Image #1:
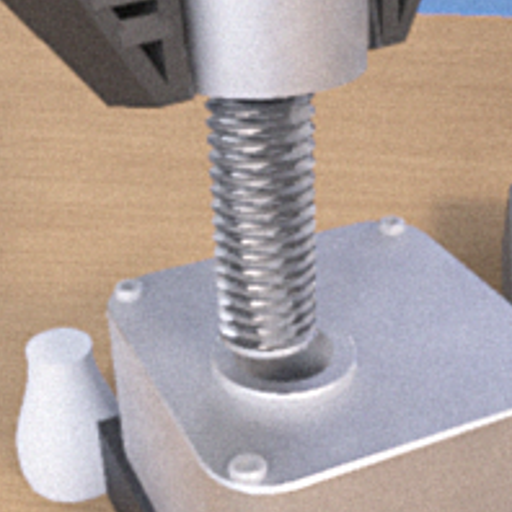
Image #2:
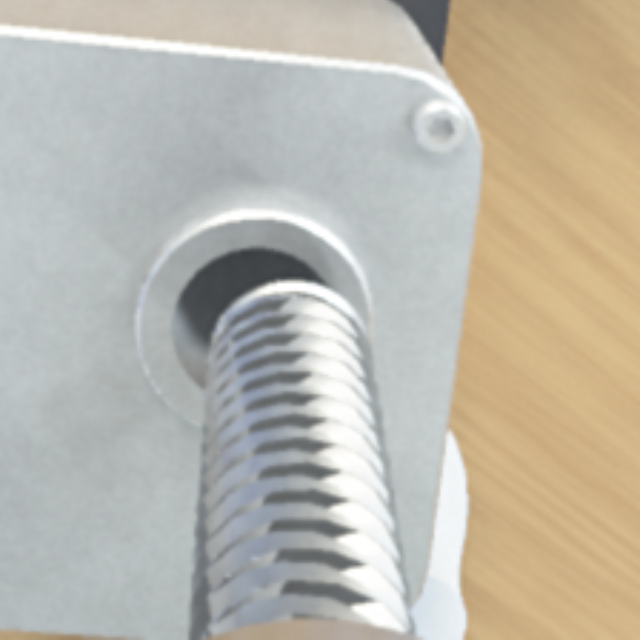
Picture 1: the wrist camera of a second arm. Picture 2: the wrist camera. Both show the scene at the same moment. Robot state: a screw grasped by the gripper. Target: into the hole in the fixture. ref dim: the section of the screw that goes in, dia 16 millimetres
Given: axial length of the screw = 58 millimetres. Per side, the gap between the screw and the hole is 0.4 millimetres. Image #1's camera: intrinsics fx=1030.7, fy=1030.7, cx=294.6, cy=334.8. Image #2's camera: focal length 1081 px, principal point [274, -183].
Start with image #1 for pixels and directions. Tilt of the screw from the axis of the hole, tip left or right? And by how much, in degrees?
1° right
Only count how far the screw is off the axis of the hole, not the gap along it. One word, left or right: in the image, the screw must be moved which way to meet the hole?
right
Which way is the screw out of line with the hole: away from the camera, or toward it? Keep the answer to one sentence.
It is out of line toward the camera.
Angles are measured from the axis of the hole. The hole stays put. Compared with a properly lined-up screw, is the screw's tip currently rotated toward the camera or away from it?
The tip is rotated 5° toward the camera.
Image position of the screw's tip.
[268, 335]
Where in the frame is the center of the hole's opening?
[284, 351]
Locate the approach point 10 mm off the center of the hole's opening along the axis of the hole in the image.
[283, 300]
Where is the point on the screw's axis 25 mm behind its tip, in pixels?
[262, 189]
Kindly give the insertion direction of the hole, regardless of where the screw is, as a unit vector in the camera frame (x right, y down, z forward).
[0.00, 0.82, 0.57]
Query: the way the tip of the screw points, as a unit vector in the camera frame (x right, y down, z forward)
[0.02, 0.87, 0.50]
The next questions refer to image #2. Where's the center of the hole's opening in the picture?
[255, 327]
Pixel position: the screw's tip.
[289, 350]
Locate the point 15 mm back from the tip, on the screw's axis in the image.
[294, 467]
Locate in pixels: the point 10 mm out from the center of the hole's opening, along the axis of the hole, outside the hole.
[258, 387]
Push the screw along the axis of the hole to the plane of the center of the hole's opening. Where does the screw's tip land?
[286, 324]
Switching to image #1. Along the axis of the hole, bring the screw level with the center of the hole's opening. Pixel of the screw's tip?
[268, 358]
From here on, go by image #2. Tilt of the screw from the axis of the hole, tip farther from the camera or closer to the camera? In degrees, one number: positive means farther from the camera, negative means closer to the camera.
-5
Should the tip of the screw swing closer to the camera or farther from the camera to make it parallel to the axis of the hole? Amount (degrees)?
5° farther
